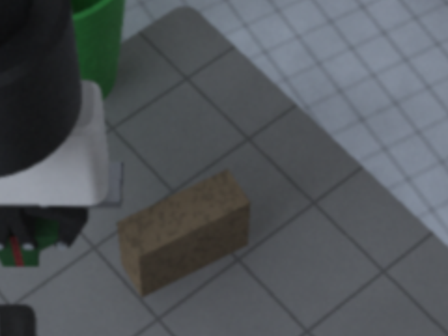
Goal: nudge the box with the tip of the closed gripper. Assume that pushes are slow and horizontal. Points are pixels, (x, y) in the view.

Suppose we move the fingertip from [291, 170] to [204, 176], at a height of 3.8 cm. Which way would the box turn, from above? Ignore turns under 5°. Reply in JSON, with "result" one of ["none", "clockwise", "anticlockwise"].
{"result": "anticlockwise"}
